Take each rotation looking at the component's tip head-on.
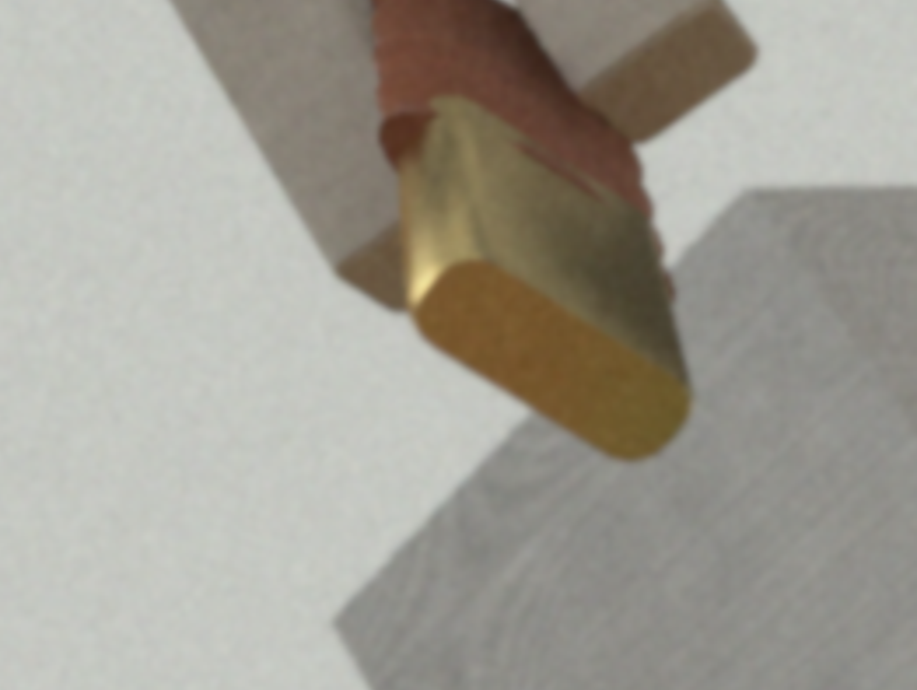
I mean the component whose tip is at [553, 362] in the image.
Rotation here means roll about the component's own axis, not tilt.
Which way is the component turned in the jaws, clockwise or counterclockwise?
Counterclockwise
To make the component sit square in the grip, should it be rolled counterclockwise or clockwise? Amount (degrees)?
18 degrees clockwise
